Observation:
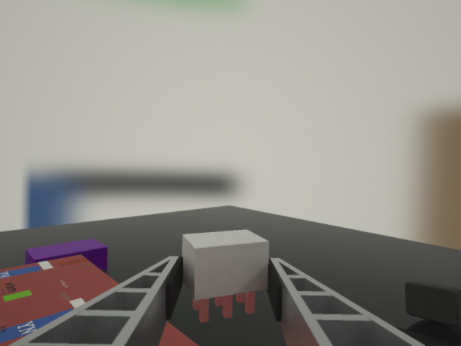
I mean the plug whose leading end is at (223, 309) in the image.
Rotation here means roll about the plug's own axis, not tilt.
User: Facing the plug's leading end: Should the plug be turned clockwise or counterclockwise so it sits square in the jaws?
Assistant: Counterclockwise
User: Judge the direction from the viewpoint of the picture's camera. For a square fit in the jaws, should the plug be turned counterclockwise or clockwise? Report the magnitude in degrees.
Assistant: Clockwise, 21°
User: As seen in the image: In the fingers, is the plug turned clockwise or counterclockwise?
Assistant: Counterclockwise
